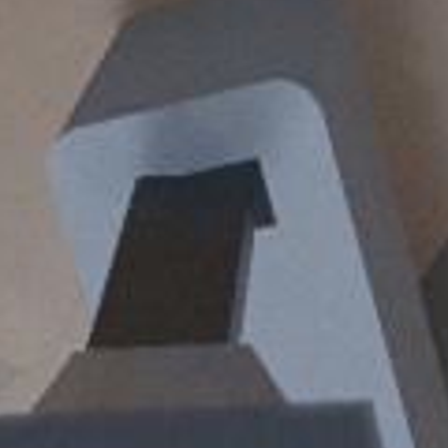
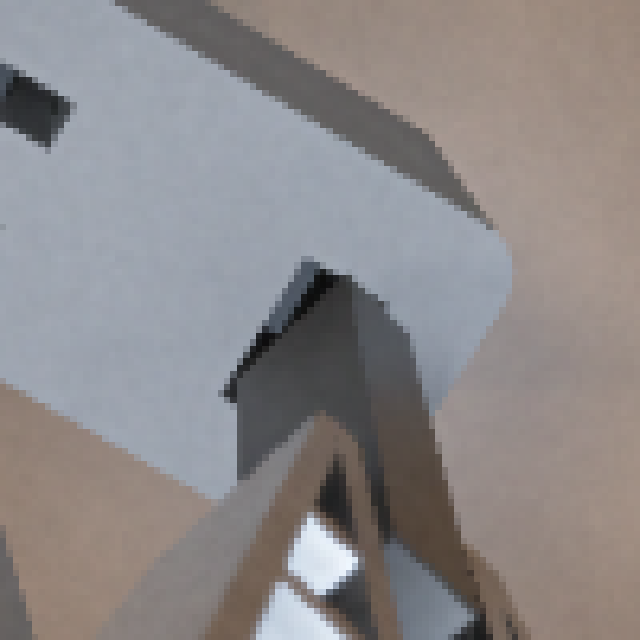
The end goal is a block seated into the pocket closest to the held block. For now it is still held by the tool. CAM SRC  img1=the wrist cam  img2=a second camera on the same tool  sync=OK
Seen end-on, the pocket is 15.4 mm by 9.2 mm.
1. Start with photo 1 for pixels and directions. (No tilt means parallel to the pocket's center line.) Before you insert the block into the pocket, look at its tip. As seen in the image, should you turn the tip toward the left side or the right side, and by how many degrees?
The right side, 2 degrees
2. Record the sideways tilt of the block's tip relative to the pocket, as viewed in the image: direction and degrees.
Left, 2°
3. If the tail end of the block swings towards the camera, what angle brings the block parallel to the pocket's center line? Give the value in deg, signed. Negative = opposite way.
1
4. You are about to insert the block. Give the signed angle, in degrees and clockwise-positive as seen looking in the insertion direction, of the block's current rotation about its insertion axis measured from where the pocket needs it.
+13°
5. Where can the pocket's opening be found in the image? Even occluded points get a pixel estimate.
(208, 205)
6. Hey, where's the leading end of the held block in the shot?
(196, 204)
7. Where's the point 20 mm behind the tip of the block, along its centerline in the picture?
(182, 270)
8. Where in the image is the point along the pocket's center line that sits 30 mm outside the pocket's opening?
(178, 301)
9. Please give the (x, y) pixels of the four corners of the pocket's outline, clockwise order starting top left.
(138, 185), (258, 157), (277, 225), (159, 251)
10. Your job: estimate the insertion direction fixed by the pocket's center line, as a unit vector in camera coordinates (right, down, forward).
[0.17, -0.38, 0.91]
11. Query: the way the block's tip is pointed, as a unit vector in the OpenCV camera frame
[0.14, -0.40, 0.90]
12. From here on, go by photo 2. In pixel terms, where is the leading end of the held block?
(322, 354)
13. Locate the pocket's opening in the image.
(304, 350)
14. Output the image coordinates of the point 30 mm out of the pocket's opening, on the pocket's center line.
(328, 440)
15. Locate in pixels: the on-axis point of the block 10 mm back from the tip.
(325, 382)
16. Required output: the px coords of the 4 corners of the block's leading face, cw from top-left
(237, 377), (346, 270), (407, 330), (298, 435)
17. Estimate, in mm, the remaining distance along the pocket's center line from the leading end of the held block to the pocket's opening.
2.1 mm
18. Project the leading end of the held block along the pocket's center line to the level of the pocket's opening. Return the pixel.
(320, 348)
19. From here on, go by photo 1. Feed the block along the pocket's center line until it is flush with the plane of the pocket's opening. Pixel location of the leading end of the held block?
(198, 198)
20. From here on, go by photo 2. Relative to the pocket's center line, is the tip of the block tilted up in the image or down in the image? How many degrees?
0 deg
